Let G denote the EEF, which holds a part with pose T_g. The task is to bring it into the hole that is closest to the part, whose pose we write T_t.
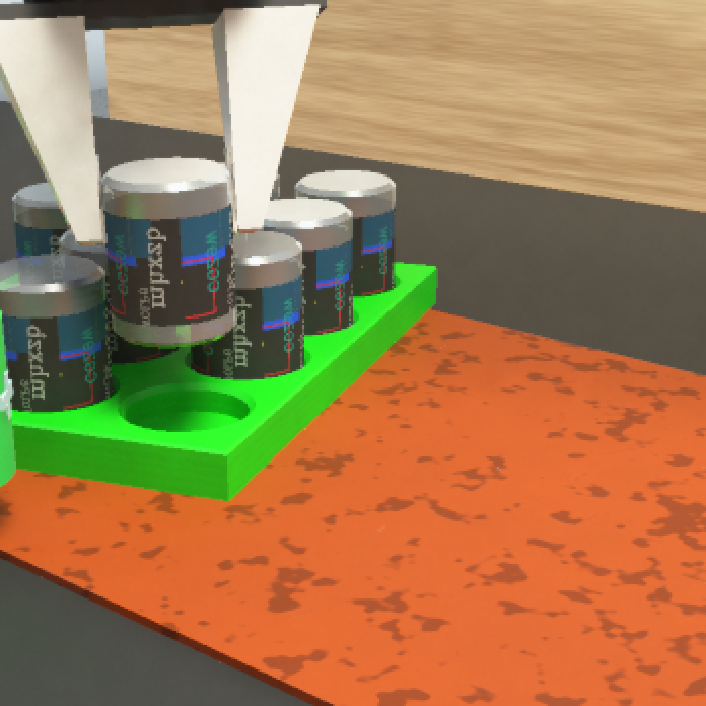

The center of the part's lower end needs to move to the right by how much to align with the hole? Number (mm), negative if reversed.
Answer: 2.4
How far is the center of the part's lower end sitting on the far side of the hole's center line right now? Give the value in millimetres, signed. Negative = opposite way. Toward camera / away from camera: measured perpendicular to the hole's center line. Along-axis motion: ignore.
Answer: 1.5
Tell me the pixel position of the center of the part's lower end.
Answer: [175, 329]
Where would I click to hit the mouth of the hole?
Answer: [186, 406]
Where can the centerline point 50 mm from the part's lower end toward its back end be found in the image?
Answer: [165, 171]
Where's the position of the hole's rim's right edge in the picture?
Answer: [249, 403]
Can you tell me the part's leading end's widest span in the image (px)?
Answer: 111 px
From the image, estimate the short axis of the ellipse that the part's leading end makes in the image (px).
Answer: 35 px
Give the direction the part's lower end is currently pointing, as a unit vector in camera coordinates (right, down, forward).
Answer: [0.04, 0.91, 0.40]
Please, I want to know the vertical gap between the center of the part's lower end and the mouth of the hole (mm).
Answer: 25.5 mm
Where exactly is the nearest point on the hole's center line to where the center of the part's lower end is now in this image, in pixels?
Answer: [183, 330]
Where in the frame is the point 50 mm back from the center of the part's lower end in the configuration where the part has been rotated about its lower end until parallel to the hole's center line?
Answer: [167, 171]
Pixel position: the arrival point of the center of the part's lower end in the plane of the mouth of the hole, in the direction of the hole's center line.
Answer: [179, 404]
